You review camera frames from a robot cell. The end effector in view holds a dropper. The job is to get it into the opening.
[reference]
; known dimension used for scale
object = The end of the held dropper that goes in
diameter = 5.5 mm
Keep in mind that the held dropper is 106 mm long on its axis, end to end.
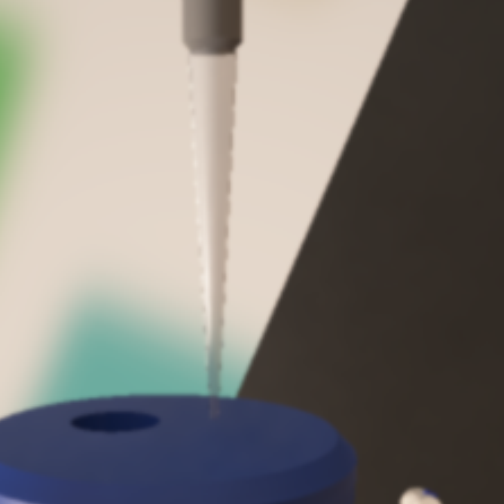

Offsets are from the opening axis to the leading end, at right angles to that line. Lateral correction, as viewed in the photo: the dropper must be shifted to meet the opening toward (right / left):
Left
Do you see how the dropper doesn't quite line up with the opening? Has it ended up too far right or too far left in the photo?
It's ended up too far right.
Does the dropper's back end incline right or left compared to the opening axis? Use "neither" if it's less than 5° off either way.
neither
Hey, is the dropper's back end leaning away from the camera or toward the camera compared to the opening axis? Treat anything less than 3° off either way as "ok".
toward
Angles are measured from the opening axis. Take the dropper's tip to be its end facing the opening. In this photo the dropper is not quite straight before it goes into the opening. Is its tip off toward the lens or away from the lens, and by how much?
Away from the lens, 5°
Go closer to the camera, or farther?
Farther.
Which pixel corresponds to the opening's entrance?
(115, 421)
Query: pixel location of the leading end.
(214, 417)
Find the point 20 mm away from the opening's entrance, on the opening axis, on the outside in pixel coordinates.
(111, 268)
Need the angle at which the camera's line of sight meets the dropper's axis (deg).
72°
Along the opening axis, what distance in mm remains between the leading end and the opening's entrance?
1.0 mm
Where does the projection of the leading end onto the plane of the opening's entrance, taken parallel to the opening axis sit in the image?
(214, 425)
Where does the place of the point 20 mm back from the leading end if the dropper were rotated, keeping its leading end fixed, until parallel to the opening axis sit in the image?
(215, 261)
